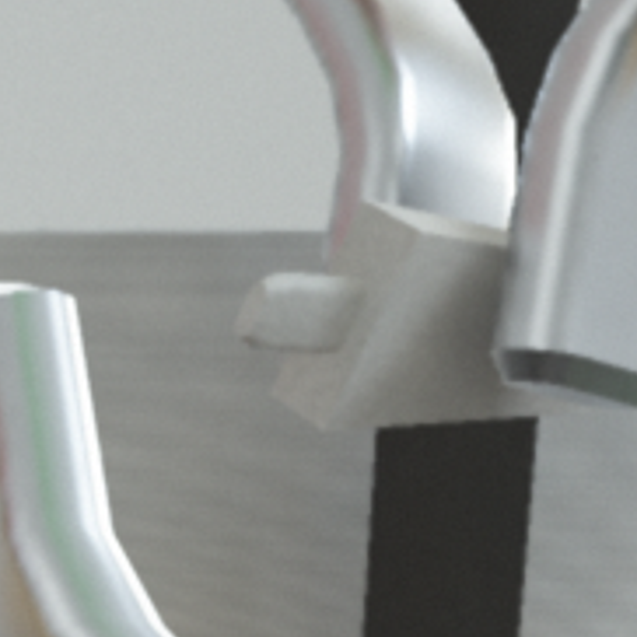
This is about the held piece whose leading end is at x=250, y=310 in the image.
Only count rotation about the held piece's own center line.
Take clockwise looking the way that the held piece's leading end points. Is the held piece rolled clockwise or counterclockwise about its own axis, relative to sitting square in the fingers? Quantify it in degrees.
27 deg counterclockwise
